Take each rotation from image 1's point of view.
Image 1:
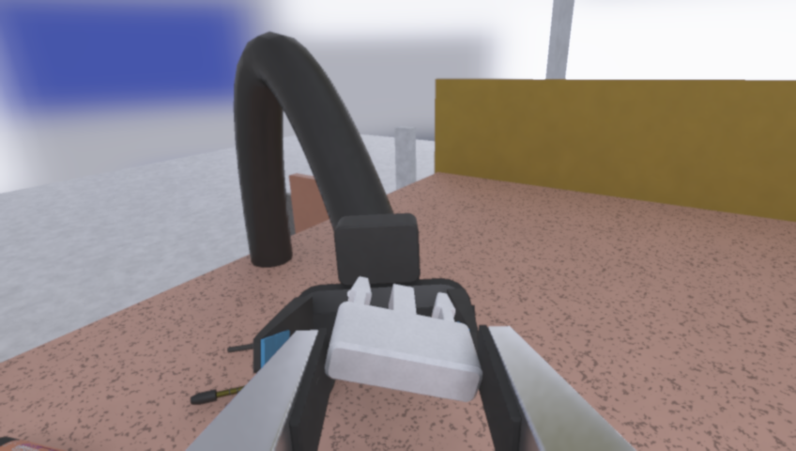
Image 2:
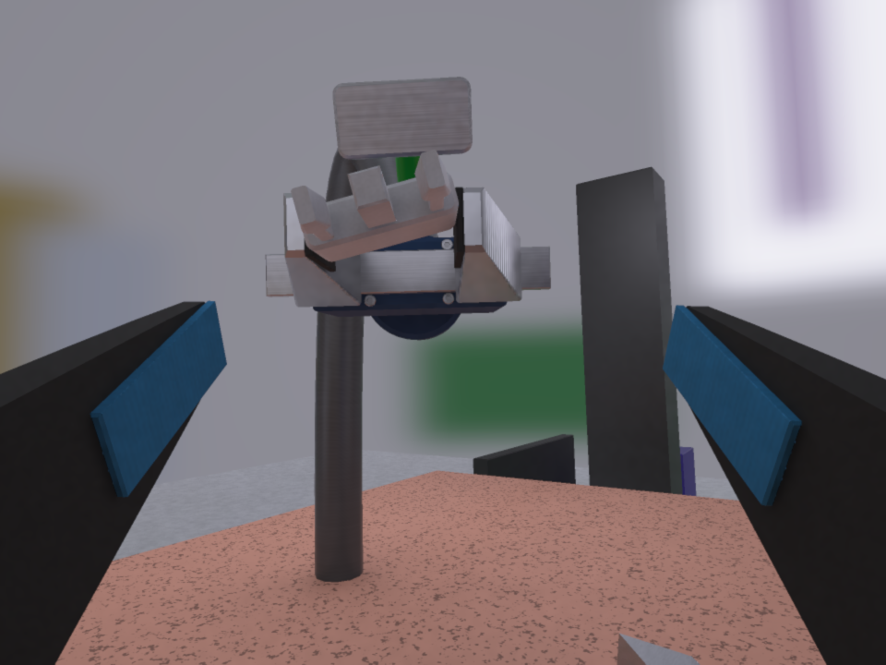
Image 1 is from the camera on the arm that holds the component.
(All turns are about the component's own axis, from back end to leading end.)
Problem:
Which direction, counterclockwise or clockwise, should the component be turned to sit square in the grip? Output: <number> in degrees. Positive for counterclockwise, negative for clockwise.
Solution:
14
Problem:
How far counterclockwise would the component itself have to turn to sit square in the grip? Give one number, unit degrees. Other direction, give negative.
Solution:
14
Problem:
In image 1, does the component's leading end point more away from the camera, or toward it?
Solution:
Away
